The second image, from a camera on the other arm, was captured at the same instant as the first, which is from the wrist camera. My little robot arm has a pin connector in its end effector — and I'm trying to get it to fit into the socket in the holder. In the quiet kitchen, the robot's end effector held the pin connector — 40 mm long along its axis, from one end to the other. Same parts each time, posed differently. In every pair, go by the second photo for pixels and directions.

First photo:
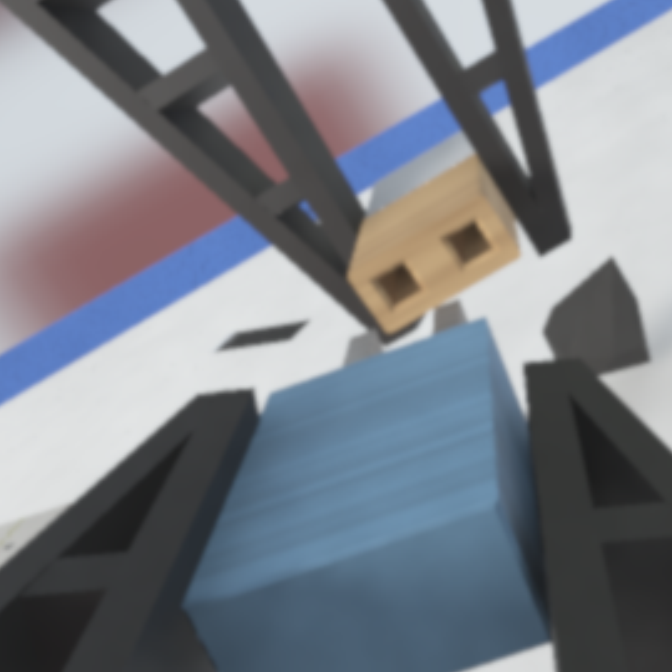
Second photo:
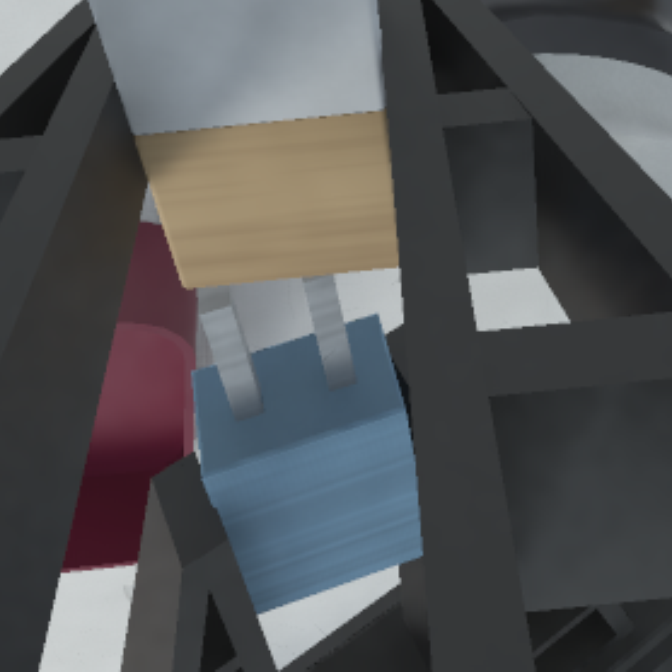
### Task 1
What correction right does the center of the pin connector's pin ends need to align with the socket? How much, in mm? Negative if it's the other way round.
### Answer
+2.9

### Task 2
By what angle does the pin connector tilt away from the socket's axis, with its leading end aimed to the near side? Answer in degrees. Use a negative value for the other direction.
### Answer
-2.8

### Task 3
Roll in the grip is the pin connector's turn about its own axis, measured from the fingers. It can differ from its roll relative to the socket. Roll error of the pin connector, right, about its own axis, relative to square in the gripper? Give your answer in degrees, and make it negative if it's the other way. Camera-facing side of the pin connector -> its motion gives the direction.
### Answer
-14.9

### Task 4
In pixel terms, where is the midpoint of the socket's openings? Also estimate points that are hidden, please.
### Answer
(293, 229)

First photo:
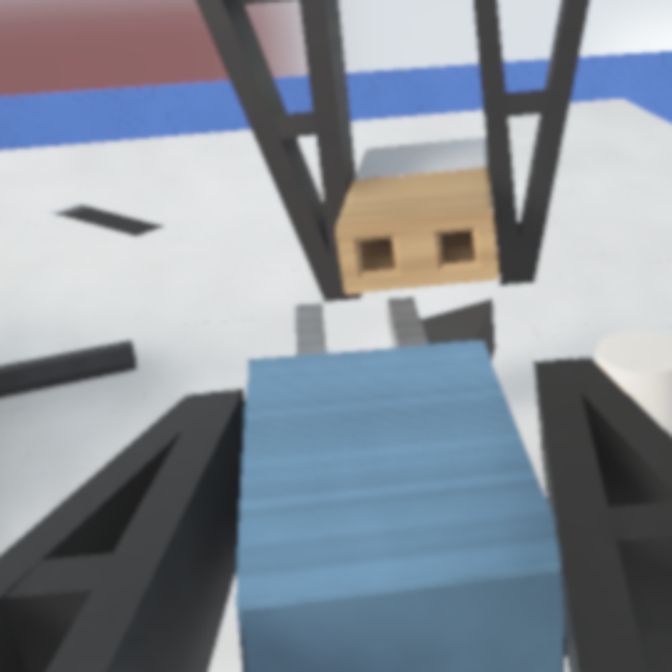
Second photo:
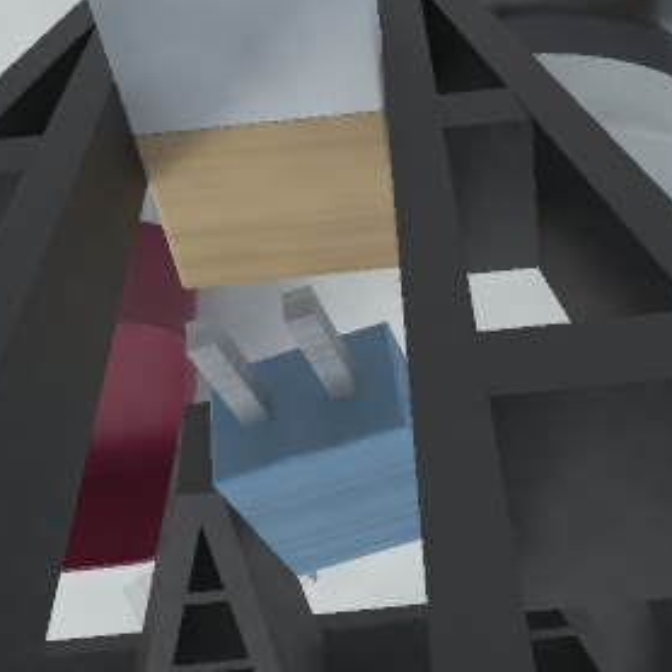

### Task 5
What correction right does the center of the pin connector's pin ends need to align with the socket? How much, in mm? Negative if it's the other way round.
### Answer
+4.7

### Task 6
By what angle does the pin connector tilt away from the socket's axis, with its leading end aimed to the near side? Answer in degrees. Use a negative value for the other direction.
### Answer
+1.4

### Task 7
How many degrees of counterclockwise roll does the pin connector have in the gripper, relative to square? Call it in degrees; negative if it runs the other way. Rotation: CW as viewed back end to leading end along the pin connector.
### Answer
-6.2

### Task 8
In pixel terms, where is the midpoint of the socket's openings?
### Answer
(293, 229)

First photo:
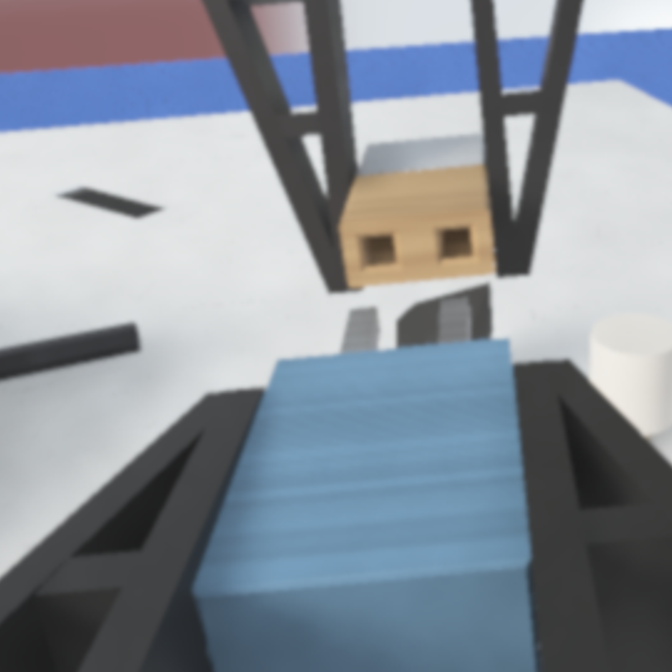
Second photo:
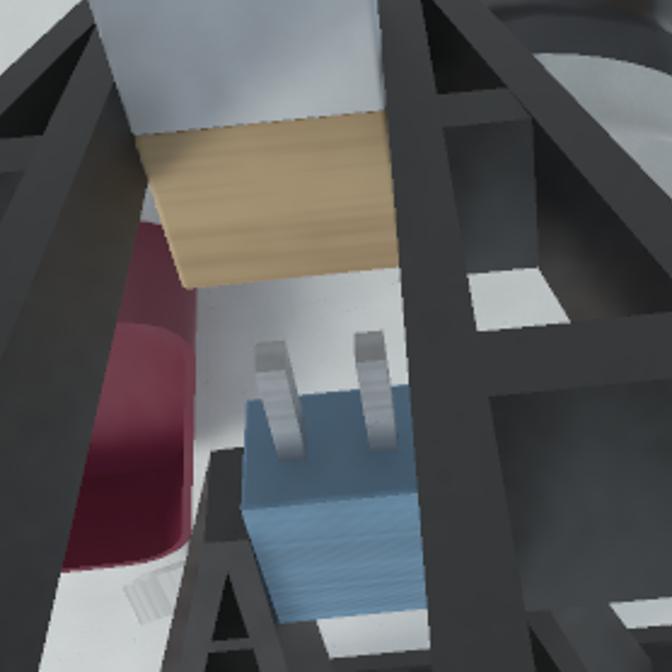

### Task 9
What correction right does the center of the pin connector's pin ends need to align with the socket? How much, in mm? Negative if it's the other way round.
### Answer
0.0

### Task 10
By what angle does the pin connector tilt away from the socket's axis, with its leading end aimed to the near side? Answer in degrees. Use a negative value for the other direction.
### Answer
0.0

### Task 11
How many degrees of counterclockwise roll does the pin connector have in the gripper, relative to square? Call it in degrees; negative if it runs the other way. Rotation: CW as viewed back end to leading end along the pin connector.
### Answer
0.0

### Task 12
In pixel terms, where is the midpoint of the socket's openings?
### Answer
(293, 229)
